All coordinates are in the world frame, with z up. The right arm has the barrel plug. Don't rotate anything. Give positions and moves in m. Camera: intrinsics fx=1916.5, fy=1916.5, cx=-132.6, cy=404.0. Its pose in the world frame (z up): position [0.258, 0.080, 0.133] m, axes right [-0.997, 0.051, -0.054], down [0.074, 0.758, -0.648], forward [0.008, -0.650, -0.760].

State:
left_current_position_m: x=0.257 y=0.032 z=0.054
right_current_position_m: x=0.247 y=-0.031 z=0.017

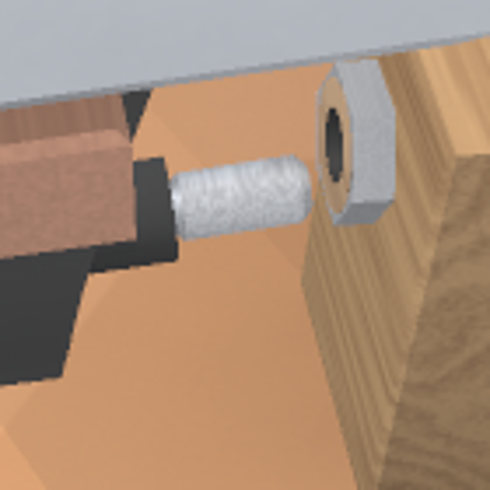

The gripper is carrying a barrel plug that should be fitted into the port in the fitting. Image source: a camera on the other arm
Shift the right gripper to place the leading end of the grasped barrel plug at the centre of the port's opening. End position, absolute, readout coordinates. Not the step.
x=0.245 y=-0.032 z=0.020
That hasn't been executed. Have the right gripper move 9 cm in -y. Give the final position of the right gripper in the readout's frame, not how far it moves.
x=0.247 y=-0.121 z=0.017
